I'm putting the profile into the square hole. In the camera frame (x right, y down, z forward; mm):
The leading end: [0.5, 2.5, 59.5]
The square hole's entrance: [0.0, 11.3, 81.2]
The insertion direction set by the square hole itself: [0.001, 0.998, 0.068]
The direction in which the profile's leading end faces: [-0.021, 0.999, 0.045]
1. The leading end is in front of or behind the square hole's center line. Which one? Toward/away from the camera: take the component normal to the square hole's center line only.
in front
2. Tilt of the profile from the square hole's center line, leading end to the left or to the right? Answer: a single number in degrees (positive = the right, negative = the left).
-1
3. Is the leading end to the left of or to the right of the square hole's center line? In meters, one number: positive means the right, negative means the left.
0.001
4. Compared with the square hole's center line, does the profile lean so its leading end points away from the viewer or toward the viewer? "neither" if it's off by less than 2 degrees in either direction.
neither
